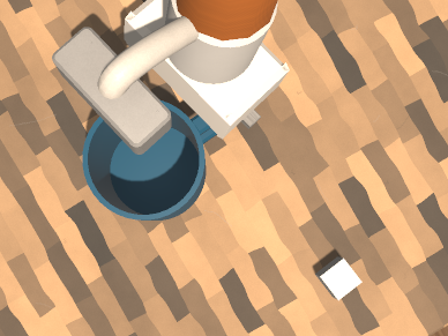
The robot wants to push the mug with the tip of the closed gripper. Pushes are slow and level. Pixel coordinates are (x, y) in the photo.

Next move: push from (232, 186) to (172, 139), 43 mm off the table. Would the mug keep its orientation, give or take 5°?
No.
